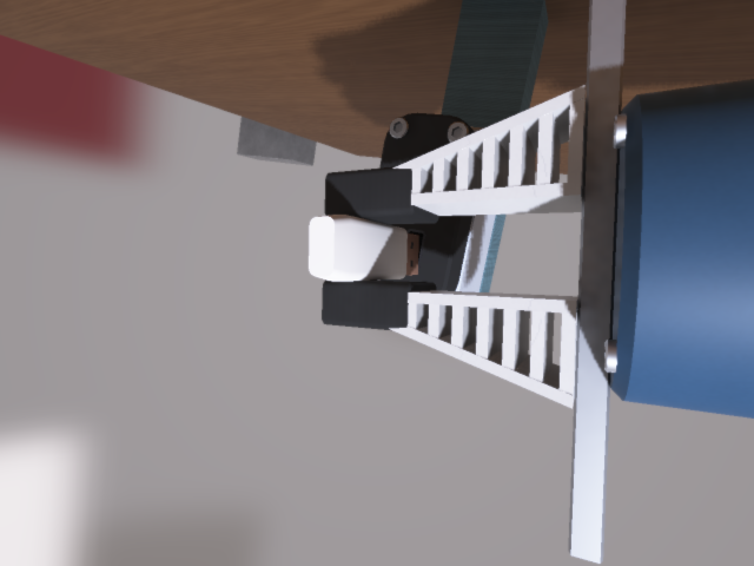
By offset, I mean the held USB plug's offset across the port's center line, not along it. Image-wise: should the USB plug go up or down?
Up

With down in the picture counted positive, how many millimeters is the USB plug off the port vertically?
1 mm

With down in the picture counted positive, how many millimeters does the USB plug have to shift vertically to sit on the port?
-1 mm

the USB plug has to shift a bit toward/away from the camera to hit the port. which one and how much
away, 2 mm

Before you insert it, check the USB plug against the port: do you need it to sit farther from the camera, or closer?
Farther

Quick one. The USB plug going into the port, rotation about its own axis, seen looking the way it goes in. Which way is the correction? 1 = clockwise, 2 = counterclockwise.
1

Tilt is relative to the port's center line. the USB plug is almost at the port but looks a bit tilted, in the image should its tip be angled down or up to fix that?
its tip should be angled up.

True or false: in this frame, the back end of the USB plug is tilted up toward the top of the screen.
True

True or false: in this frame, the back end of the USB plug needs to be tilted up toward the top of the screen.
False
